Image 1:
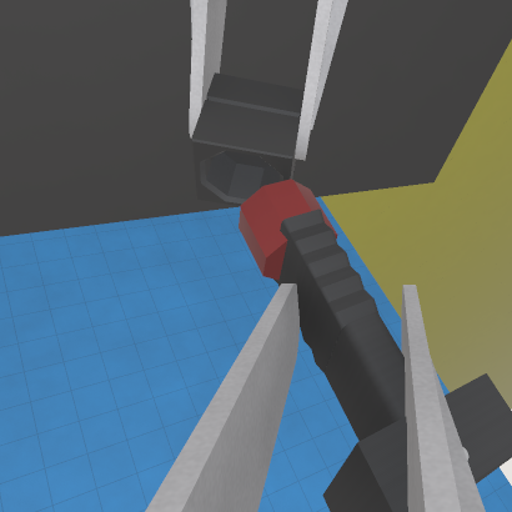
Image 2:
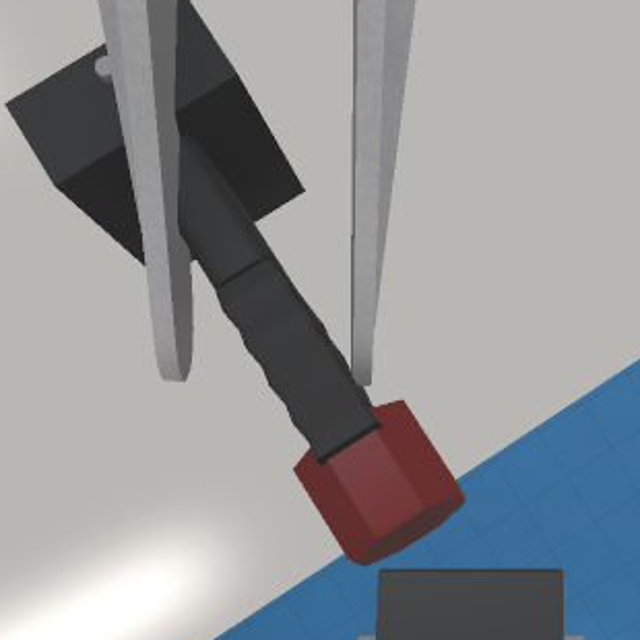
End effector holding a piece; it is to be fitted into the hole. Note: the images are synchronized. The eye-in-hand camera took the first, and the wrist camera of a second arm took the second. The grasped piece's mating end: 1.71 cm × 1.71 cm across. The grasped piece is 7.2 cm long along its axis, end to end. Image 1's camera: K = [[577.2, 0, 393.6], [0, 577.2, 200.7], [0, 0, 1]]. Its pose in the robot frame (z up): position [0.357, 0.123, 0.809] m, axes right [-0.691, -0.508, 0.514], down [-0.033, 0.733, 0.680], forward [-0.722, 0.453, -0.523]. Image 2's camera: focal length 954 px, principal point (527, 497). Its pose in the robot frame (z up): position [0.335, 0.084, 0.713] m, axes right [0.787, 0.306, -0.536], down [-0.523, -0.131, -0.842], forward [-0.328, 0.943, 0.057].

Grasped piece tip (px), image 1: (273, 205)
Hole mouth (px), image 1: (241, 180)
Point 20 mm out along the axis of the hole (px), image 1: (223, 250)
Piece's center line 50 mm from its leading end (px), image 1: (378, 396)
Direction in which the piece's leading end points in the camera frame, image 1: [-0.50, -0.74, 0.45]
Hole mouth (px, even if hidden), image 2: (475, 580)
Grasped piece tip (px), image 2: (412, 531)
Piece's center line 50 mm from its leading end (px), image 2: (224, 235)
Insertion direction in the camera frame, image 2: [0.00, 0.98, -0.21]
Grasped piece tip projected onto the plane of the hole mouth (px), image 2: (410, 579)
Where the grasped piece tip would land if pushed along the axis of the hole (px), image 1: (277, 184)

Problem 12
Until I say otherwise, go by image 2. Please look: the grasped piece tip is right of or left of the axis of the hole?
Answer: Left

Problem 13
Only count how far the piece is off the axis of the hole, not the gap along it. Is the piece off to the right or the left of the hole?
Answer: It's off to the left.

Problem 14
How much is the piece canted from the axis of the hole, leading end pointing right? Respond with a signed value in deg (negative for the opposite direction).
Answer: 33

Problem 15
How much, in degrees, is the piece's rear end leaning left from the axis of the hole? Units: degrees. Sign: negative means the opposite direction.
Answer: 33
